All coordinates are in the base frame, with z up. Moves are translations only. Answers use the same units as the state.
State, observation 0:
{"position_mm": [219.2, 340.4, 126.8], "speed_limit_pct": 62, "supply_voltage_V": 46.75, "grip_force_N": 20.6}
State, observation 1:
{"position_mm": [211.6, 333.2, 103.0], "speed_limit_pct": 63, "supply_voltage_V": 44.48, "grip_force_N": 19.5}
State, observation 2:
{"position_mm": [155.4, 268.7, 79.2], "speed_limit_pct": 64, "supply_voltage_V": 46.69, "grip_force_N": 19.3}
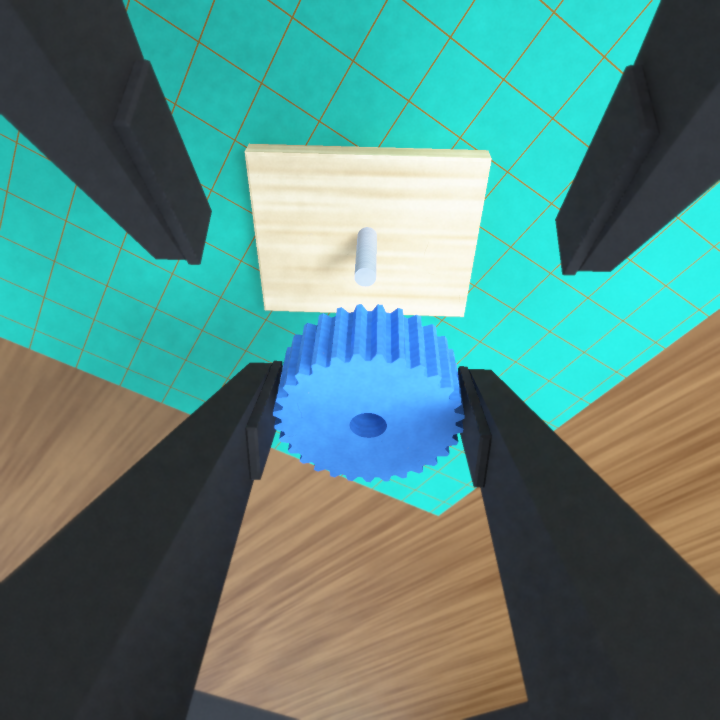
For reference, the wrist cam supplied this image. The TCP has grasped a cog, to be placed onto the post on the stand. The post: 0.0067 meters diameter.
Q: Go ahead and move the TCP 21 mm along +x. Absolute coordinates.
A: [176.4, 268.7, 79.2]

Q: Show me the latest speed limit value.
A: 64%

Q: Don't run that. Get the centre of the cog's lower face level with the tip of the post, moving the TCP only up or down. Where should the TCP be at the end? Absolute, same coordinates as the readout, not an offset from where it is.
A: [155.4, 268.7, 37.0]

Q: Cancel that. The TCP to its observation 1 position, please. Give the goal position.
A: [211.6, 333.2, 103.0]
